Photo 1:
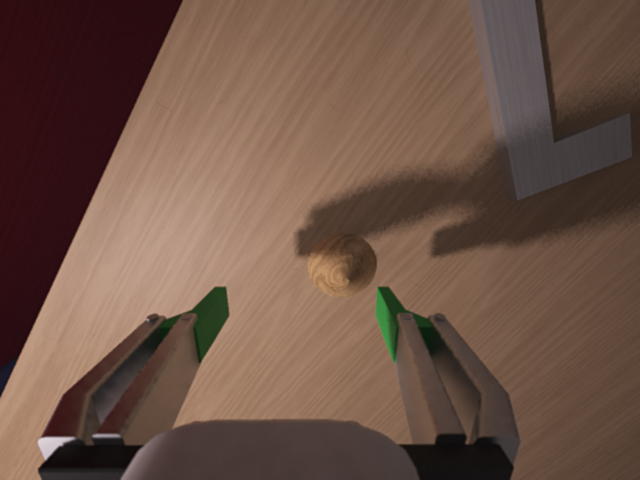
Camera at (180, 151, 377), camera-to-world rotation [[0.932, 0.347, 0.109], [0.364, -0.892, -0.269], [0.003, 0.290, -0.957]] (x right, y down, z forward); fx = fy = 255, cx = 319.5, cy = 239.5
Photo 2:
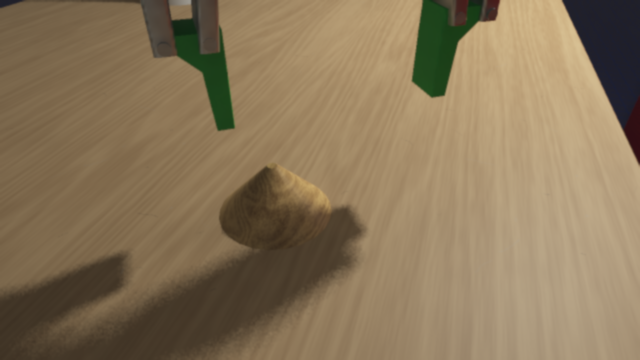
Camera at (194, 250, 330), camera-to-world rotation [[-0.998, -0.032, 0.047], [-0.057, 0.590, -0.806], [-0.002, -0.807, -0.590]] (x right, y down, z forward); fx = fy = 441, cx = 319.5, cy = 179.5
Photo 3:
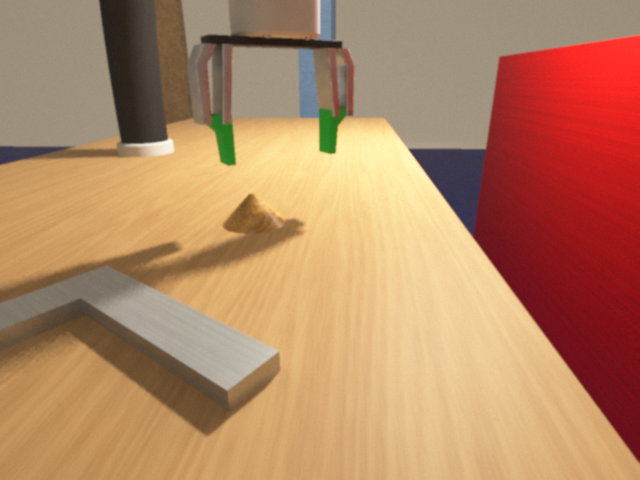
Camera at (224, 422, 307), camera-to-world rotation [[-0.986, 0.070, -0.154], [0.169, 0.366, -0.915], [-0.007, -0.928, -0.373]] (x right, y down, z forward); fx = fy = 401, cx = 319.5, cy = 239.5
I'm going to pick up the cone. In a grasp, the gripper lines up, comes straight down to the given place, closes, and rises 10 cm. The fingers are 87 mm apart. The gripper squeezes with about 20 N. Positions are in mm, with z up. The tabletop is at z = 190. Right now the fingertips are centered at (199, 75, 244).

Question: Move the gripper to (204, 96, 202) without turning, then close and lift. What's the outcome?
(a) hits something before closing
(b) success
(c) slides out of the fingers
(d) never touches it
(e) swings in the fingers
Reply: c

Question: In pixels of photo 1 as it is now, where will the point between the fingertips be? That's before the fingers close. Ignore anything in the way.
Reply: (322, 249)
